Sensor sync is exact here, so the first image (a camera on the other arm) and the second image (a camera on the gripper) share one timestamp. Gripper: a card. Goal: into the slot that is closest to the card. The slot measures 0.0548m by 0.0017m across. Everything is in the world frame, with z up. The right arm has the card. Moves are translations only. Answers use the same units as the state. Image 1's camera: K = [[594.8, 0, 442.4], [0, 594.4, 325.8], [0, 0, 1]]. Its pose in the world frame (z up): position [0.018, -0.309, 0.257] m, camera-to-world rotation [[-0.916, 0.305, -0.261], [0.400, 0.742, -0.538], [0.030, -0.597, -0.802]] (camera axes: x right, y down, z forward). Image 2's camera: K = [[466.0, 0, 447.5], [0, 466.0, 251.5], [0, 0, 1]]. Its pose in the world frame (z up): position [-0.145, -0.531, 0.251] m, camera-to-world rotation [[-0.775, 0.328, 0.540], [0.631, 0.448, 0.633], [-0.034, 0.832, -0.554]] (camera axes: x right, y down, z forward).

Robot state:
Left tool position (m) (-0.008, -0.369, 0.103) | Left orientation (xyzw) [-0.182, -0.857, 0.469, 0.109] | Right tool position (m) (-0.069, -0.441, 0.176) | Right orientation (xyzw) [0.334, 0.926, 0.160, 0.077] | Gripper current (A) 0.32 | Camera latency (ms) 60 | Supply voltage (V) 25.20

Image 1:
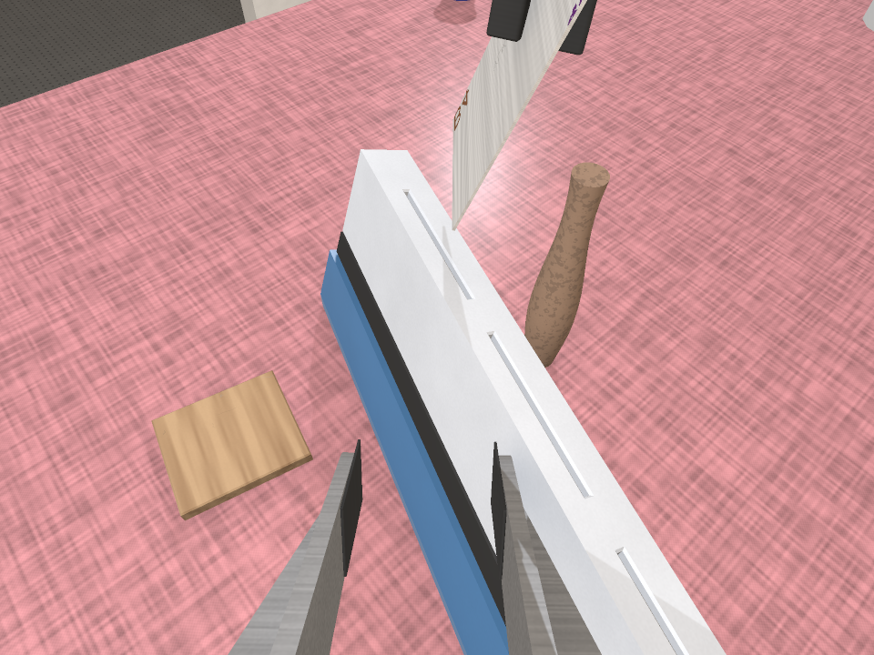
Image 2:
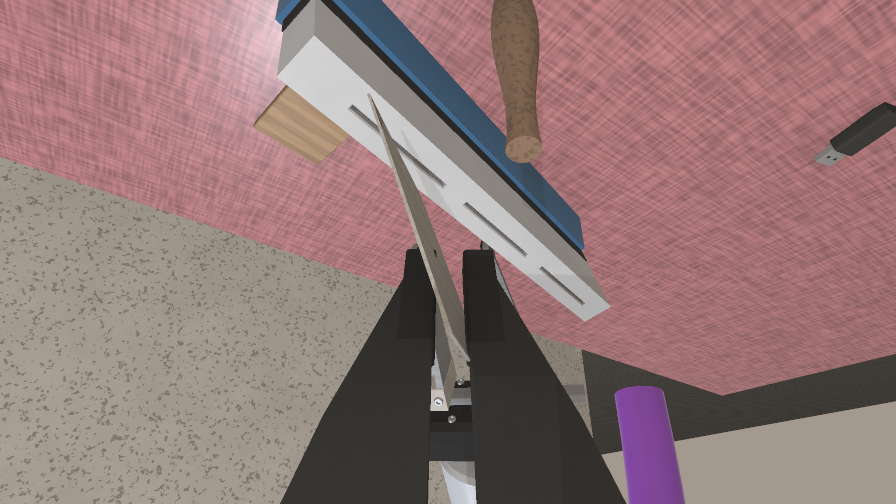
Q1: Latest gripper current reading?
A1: 0.32 A
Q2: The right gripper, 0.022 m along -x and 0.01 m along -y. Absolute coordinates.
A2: (-0.091, -0.451, 0.176)
